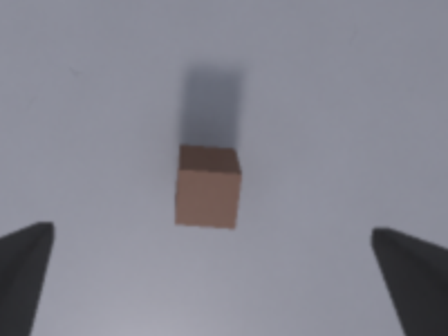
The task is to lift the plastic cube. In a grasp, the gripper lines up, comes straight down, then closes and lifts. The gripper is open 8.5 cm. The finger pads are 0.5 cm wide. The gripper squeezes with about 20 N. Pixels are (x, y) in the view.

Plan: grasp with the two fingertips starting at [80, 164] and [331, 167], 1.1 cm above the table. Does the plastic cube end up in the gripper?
Yes
